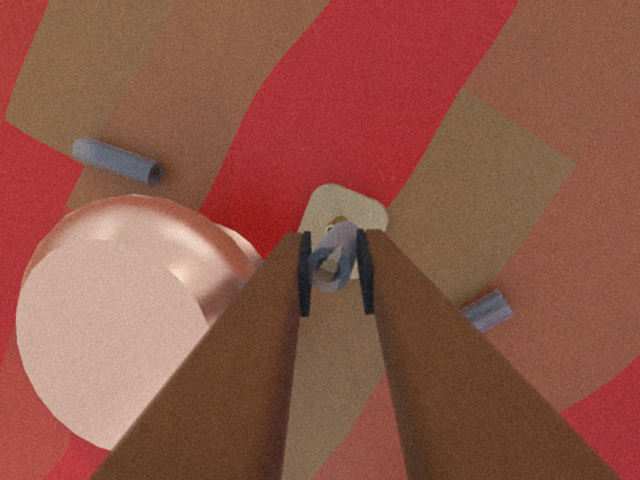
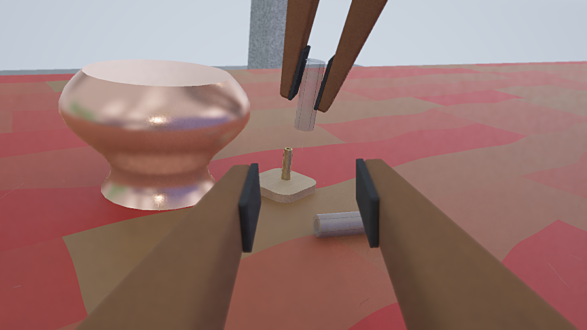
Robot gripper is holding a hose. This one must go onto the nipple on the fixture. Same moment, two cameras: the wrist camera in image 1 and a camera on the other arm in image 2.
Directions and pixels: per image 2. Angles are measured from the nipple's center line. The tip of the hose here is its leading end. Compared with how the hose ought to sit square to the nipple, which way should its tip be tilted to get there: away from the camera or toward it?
Toward it
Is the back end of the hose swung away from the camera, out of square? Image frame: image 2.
No
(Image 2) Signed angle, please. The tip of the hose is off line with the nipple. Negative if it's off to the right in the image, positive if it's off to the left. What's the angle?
3°
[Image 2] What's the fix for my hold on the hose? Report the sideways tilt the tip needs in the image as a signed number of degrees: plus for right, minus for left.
3°
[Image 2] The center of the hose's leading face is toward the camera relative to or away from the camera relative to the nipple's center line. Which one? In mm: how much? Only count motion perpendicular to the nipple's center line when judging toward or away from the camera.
1.3 mm toward
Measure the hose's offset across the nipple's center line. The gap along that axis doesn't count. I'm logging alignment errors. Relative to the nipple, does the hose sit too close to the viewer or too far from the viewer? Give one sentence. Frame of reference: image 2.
It sits too close to the viewer.
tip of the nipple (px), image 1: (331, 231)
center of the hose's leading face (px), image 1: (345, 237)
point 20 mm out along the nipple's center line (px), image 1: (315, 244)
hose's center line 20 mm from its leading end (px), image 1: (335, 255)
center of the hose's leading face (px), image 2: (303, 128)
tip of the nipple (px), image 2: (288, 148)
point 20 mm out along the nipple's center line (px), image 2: (292, 109)
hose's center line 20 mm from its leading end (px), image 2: (310, 87)
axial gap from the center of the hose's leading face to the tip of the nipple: 11.6 mm
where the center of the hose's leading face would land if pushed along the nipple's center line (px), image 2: (301, 151)
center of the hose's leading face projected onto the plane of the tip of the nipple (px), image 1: (352, 230)
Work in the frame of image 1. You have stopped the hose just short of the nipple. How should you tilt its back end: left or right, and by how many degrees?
Left, 4°
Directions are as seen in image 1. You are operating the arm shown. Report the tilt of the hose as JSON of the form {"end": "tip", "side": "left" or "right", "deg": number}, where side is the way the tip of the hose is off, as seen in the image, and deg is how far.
{"end": "tip", "side": "left", "deg": 4}
